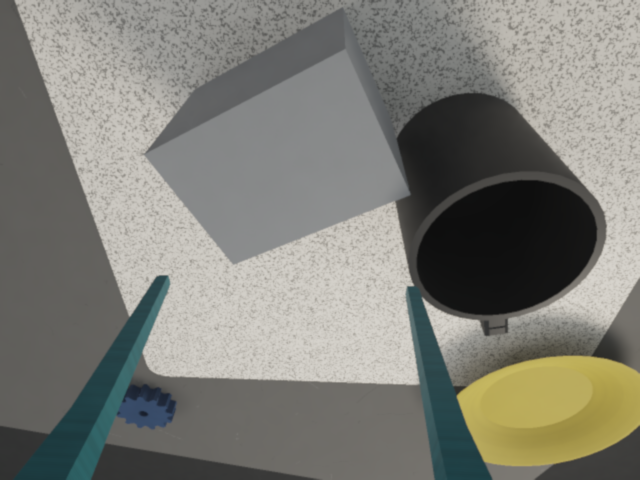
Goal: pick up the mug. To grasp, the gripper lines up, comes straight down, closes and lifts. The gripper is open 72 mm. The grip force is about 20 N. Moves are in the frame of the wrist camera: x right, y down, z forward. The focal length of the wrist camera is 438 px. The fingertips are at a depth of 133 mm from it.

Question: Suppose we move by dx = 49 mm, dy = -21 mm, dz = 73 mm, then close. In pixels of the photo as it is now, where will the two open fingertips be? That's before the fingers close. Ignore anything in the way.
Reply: (327, 220) and (480, 227)

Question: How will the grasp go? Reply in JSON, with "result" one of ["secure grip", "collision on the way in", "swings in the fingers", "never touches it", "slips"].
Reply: {"result": "secure grip"}

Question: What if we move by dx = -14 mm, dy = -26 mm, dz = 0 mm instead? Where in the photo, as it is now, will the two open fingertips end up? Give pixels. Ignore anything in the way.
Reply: (124, 193) and (360, 203)

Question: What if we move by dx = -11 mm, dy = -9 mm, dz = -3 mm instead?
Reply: (129, 251) and (371, 261)

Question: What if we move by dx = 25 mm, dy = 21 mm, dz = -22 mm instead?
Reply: (236, 371) and (520, 384)

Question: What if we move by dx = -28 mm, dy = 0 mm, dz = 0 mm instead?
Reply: (77, 280) and (313, 291)

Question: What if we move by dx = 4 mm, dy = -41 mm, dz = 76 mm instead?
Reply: (232, 178) and (383, 185)

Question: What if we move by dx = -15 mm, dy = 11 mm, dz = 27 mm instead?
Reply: (153, 303) and (349, 312)

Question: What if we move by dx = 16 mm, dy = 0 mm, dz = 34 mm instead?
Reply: (242, 271) and (431, 279)

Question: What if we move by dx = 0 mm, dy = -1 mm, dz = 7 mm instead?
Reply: (177, 273) and (401, 283)
